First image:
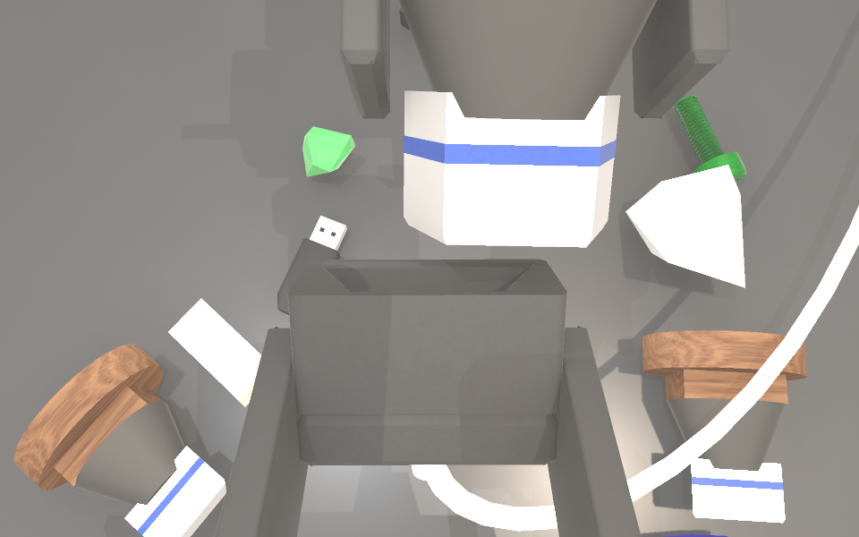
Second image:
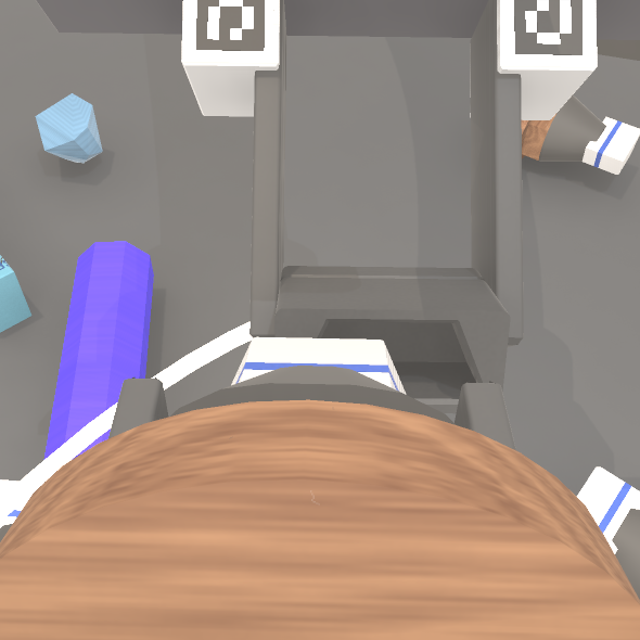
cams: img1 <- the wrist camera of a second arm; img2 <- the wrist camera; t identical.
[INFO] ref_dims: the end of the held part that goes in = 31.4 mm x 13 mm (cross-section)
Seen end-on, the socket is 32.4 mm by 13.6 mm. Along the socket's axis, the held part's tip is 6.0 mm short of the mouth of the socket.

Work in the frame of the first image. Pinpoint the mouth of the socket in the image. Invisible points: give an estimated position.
(427,275)
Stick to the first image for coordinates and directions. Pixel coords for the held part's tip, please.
(510,235)
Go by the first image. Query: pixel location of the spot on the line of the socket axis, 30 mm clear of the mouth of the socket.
(427,60)
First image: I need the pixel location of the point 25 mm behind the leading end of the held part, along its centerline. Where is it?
(521,52)
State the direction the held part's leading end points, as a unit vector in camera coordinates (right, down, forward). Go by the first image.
[-0.02, 0.96, 0.29]
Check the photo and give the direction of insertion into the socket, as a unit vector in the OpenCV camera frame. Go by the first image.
[0.00, 0.96, 0.29]
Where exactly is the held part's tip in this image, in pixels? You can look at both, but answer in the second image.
(317,374)
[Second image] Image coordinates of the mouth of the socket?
(390,362)
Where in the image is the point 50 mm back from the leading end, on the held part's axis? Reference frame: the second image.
(307,584)
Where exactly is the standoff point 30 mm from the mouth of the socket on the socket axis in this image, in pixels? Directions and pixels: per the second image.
(411,453)
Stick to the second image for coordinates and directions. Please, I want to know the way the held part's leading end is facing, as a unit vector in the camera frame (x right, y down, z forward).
[0.02, -0.34, 0.94]
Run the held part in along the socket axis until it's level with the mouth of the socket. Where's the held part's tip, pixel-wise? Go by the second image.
(317,360)
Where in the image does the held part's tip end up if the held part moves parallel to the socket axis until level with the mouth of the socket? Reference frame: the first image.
(509,276)
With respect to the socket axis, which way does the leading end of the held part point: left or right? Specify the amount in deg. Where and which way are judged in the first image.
left, 1.2°
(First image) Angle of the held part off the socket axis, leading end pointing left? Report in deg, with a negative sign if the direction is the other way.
1.2
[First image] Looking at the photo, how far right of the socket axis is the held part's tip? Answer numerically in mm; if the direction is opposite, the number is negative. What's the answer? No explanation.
12.0
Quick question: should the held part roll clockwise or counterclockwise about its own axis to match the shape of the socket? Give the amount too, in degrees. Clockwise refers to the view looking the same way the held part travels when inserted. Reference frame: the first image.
0.0°
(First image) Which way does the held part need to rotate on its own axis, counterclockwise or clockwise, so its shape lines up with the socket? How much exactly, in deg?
0.0°
